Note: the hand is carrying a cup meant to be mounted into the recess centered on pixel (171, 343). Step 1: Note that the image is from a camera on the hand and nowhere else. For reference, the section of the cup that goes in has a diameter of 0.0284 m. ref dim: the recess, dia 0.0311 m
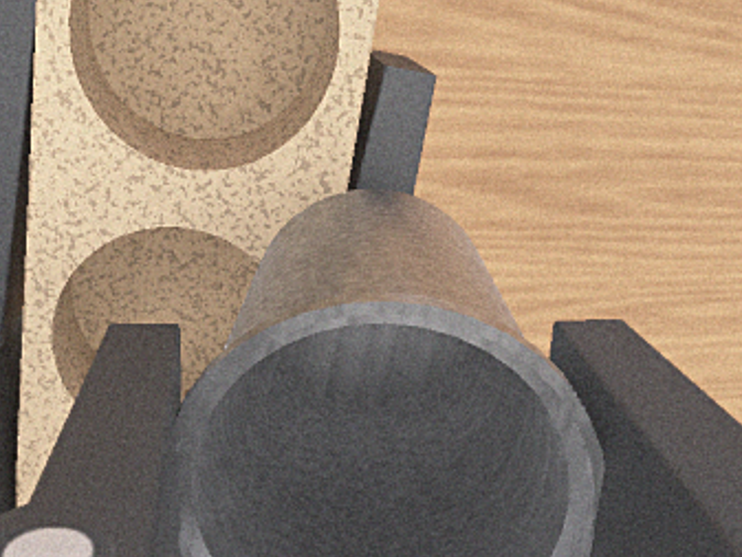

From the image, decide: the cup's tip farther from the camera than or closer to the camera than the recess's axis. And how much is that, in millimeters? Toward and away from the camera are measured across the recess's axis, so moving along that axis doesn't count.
4.8 mm closer
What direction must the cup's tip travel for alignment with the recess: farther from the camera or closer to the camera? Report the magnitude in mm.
4.8 mm farther
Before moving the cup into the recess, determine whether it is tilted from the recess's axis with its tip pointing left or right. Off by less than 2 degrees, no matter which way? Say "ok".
Right
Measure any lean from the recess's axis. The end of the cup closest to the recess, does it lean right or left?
It leans right.
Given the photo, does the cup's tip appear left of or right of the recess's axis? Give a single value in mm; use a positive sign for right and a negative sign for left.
+25.1
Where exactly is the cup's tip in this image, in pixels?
(369, 303)
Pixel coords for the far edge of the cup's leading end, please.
(375, 408)
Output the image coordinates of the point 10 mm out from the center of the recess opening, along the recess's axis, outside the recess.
(167, 374)
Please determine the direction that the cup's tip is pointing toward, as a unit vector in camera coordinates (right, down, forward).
[0.10, -0.42, 0.90]
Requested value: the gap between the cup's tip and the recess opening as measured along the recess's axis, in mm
5.7
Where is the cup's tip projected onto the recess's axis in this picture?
(169, 360)
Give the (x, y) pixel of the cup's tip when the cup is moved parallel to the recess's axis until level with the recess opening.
(363, 288)
